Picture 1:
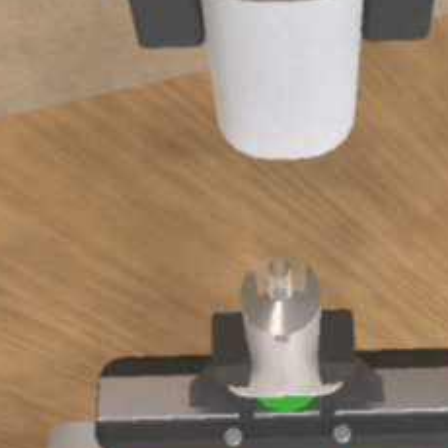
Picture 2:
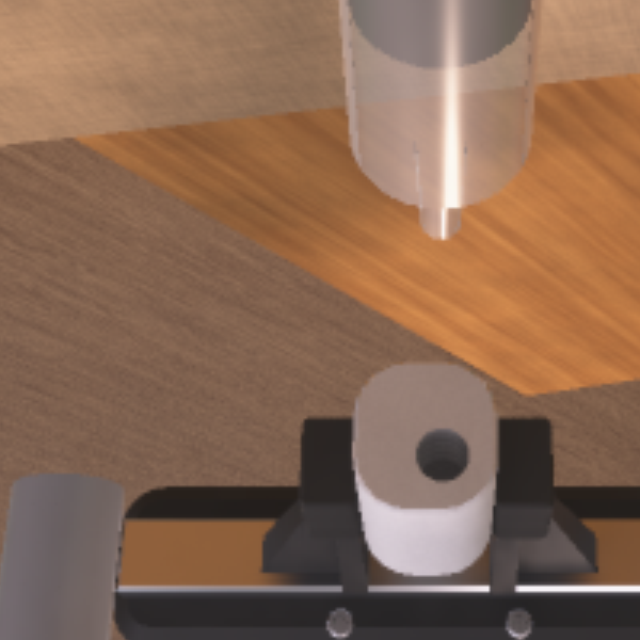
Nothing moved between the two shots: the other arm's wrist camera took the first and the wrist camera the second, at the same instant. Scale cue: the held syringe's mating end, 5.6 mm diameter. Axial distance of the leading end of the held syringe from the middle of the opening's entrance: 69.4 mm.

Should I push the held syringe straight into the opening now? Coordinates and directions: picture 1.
No. Swing the held syringe's rear end 6 degrees toward the viewer, pivoting on its tip. Move the held syringe 5.3 mm toward the viewer. Then slide it straight in.
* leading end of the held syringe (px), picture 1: (279, 268)
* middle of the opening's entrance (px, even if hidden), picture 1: (269, 114)
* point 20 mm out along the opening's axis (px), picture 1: (272, 177)
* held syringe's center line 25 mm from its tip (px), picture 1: (281, 302)
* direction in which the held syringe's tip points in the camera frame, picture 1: [-0.02, -0.52, -0.85]
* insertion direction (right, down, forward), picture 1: [-0.02, -0.60, -0.80]
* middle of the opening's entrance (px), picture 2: (442, 454)
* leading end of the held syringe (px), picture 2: (440, 221)
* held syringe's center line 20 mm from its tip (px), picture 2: (440, 122)
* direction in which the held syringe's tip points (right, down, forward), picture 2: [0.01, 0.63, 0.78]
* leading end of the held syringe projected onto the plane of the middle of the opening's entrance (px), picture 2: (441, 419)
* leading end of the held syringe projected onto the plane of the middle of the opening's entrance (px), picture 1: (269, 86)
